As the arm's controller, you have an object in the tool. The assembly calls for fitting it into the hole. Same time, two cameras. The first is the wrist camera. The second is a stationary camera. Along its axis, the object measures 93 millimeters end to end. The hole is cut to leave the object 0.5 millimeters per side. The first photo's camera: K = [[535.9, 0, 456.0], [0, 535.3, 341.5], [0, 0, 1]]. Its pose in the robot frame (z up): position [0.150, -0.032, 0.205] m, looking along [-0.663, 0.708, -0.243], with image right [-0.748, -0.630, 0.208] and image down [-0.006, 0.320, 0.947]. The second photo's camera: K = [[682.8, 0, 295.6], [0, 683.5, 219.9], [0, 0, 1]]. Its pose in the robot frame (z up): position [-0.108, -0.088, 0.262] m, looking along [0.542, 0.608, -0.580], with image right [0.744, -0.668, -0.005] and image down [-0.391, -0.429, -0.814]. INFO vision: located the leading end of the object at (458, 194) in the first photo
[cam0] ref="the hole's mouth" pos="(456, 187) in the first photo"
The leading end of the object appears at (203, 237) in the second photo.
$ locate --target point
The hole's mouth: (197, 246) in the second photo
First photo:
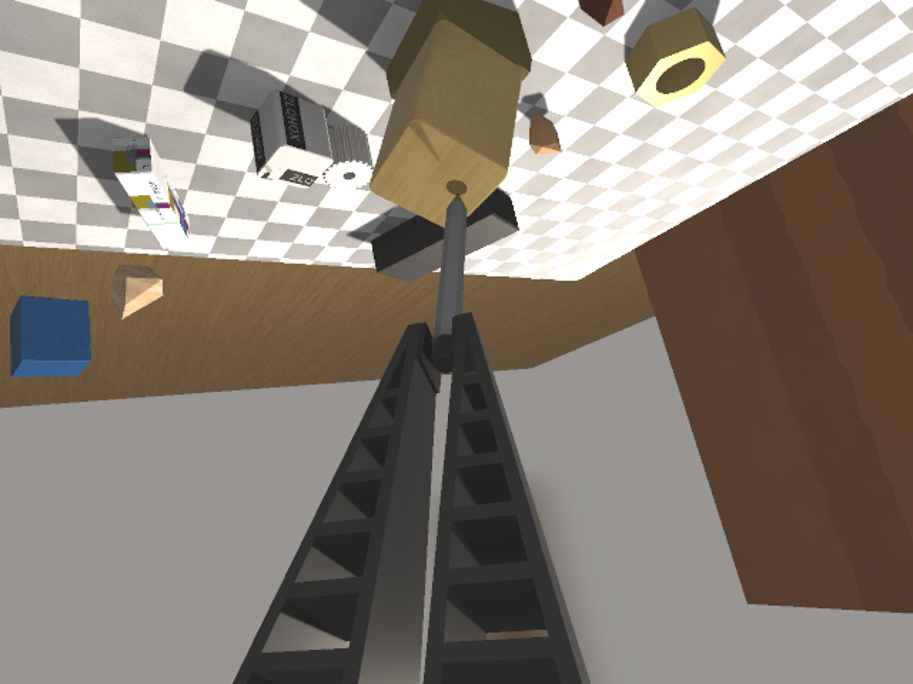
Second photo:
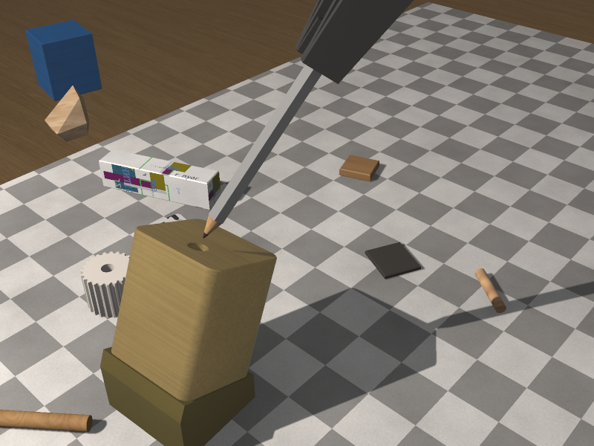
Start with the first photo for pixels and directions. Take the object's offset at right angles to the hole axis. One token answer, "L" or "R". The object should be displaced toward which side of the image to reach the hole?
L
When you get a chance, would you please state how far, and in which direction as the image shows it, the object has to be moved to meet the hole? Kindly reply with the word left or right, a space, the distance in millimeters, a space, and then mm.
left 1.1 mm
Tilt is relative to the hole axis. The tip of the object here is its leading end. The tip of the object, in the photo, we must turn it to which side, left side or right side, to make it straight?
right
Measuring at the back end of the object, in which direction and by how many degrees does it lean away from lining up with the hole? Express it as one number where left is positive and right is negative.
-3°
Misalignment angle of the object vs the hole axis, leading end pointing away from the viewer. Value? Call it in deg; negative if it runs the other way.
20
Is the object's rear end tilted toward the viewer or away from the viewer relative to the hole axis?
toward
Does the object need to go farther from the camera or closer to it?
Farther from the camera, by 1.7 mm.
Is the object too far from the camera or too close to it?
Too close to the camera, by 1.7 mm.
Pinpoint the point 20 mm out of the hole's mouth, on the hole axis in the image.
(448, 227)
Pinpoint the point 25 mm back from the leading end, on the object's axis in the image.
(455, 229)
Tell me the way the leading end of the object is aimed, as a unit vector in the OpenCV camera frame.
[0.04, -0.70, 0.72]
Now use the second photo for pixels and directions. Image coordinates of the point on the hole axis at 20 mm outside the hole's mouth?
(208, 200)
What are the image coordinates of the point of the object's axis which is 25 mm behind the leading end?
(235, 189)
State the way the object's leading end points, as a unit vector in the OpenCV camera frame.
[-0.54, 0.76, 0.37]
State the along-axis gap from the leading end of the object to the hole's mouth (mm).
4.8
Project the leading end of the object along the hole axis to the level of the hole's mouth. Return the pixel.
(200, 248)
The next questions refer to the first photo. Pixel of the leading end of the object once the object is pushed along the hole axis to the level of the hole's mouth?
(459, 185)
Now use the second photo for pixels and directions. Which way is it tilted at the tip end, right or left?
left
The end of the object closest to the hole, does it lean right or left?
It leans left.
